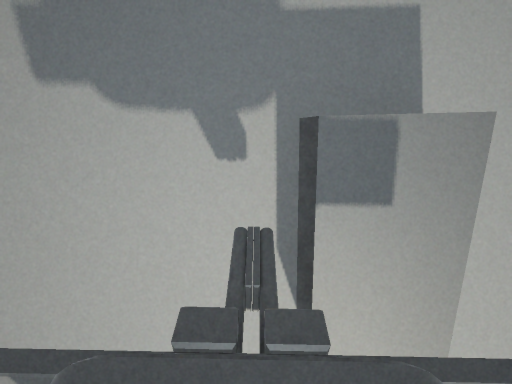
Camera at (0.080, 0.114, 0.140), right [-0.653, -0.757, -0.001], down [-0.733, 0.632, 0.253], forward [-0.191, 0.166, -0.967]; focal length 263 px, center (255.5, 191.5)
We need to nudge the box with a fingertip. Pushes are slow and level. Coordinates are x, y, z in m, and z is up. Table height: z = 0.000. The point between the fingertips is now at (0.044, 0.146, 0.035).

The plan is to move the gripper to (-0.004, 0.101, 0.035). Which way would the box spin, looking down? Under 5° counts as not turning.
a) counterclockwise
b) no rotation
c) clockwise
b

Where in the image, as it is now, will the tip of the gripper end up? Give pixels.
(402, 252)

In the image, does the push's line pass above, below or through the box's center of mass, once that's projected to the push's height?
Through it

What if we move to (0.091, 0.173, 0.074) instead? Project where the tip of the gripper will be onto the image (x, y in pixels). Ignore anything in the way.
(60, 239)

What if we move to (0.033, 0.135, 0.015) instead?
(284, 223)
